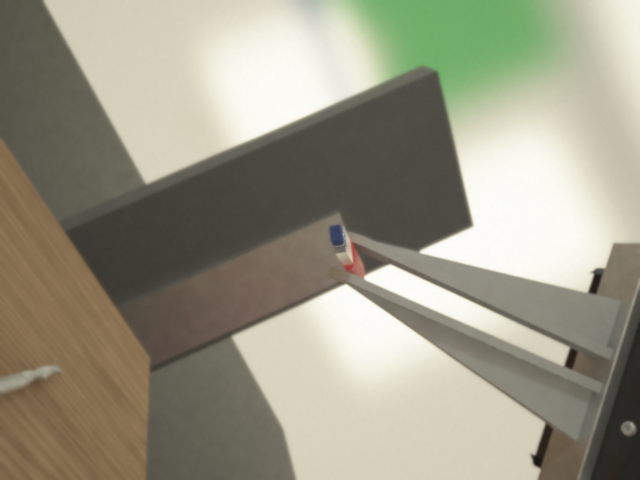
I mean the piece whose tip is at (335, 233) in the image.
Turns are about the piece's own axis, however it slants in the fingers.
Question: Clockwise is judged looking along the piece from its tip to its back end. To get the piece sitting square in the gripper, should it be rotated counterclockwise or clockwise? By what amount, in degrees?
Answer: 28° clockwise
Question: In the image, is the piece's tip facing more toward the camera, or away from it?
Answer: Toward
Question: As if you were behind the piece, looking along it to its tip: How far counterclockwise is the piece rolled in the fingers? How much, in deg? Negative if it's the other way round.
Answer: -28
